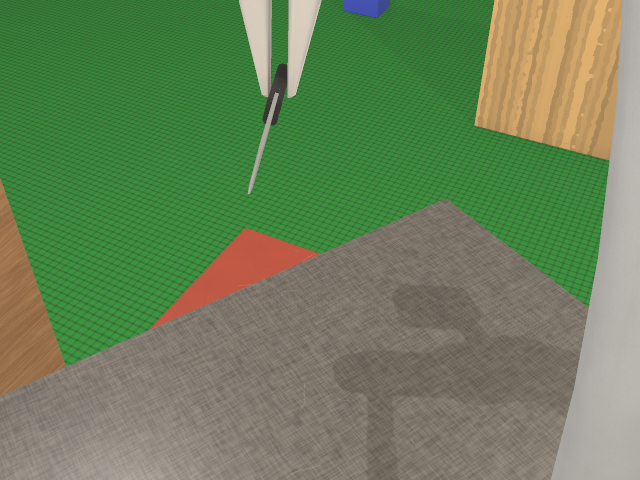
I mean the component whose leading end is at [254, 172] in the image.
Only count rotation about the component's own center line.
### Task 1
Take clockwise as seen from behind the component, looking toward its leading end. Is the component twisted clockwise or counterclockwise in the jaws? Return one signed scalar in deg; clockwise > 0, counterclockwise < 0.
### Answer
-15
